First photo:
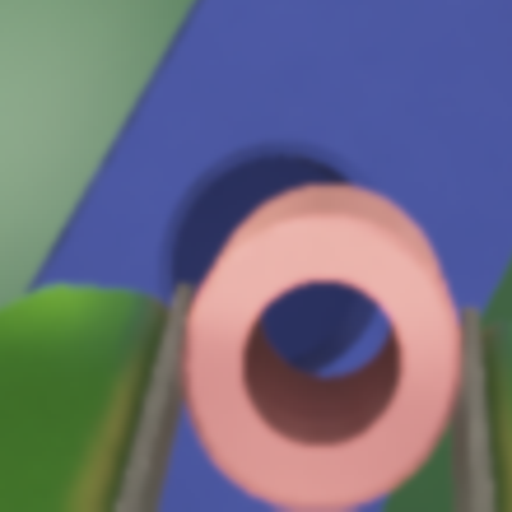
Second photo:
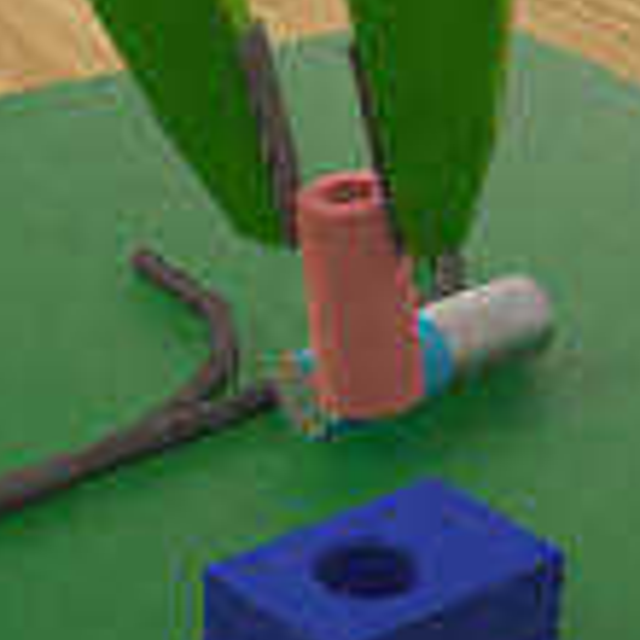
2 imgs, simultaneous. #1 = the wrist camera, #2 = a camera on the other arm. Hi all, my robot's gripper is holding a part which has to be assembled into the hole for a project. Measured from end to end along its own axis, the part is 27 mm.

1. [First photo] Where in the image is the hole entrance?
[281, 267]
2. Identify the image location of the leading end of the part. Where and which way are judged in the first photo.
[327, 305]
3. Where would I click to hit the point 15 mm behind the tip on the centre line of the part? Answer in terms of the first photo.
[324, 334]
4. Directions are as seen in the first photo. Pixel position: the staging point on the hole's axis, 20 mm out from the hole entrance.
[316, 282]
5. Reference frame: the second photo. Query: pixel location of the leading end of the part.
[372, 394]
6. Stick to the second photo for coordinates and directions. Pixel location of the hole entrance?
[368, 567]
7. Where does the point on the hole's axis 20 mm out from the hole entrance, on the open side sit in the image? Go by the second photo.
[373, 430]
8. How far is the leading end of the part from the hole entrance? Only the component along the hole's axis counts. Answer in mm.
25.6 mm
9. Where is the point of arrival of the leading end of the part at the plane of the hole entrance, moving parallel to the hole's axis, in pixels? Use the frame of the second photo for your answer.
[366, 570]
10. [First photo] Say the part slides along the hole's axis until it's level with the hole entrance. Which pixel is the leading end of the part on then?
[281, 282]
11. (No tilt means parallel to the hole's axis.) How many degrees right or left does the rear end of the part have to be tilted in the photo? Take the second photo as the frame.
7° right.
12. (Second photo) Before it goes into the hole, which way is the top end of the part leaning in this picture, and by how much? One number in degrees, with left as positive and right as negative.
7°
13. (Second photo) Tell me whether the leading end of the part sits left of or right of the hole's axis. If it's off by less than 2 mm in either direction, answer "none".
none
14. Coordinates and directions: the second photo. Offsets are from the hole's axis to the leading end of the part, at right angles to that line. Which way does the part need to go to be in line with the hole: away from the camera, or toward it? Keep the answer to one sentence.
It needs to go away from the camera.
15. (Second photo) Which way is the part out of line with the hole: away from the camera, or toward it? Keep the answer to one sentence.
It is out of line toward the camera.
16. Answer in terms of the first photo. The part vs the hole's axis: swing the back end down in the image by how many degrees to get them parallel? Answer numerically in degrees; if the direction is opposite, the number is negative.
-2
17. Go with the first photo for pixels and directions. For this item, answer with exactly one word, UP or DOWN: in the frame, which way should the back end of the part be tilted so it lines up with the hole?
UP
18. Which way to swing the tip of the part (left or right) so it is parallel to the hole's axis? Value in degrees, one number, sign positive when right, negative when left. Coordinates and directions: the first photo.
-7
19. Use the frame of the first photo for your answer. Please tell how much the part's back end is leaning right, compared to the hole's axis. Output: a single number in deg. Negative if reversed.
-7
